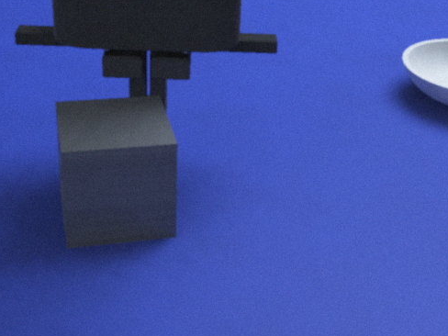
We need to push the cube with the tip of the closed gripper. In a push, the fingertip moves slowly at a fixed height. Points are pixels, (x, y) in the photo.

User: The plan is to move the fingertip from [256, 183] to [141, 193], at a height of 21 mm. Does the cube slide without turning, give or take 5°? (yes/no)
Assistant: no
